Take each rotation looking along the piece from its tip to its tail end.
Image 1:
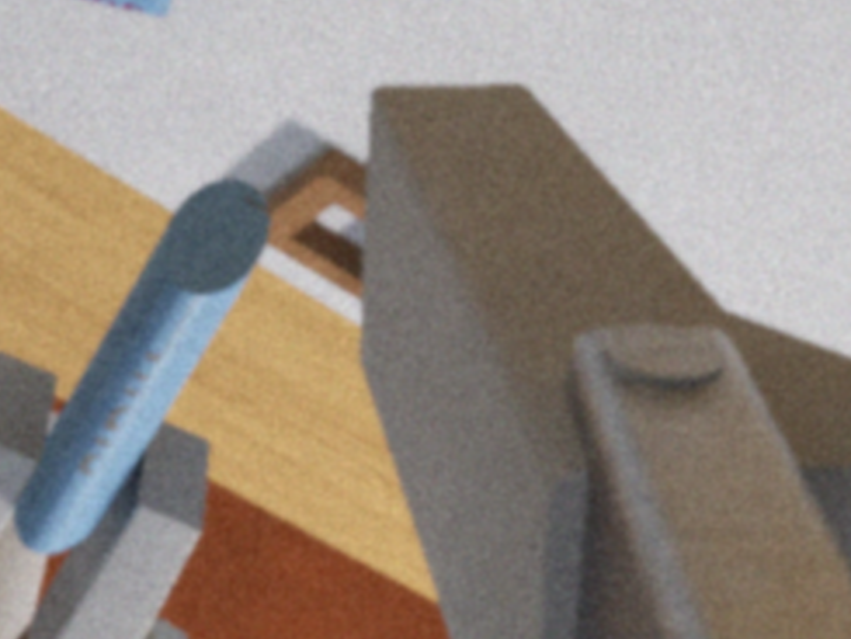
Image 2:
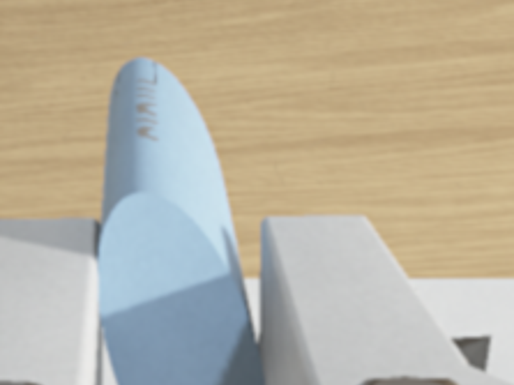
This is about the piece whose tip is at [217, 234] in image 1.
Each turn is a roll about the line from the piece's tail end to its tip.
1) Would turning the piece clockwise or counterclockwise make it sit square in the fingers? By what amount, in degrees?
counterclockwise, 15.6 degrees

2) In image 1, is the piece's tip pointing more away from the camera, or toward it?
toward
